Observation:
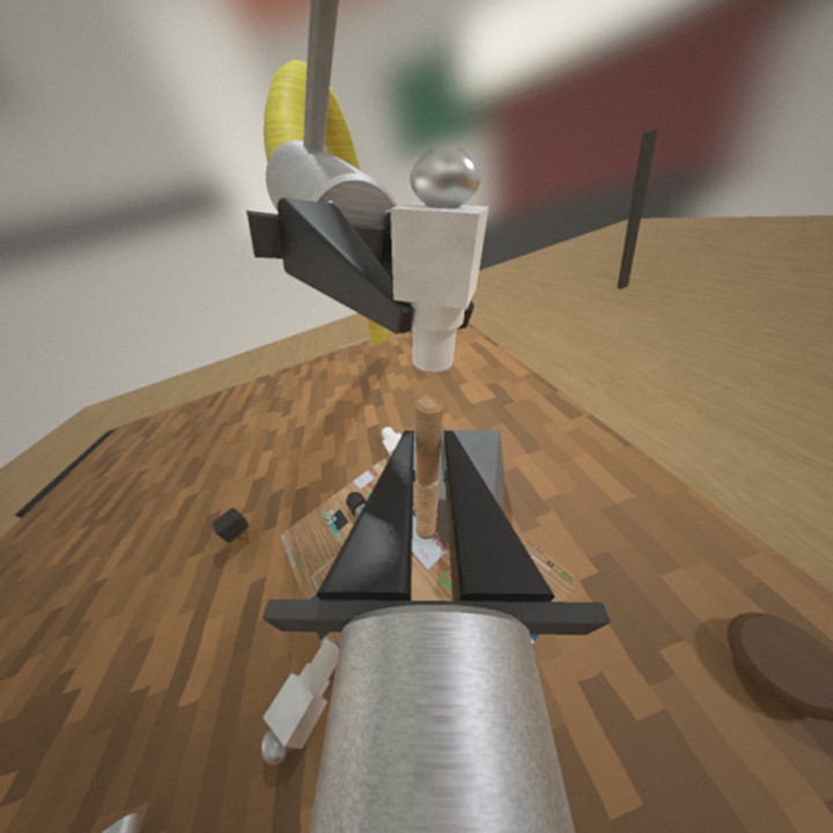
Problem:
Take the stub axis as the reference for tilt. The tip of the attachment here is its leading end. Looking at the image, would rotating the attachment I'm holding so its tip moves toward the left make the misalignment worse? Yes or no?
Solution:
Yes
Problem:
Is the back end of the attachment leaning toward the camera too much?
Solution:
No
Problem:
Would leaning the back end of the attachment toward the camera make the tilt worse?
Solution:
No
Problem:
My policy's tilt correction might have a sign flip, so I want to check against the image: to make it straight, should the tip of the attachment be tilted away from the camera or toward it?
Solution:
The tip should be tilted away from the camera.
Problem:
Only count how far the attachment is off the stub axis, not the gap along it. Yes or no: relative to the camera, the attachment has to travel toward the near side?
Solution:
Yes
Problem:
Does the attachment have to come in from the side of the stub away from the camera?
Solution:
Yes
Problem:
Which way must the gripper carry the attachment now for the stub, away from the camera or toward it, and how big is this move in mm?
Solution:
Toward the camera, 5 mm.
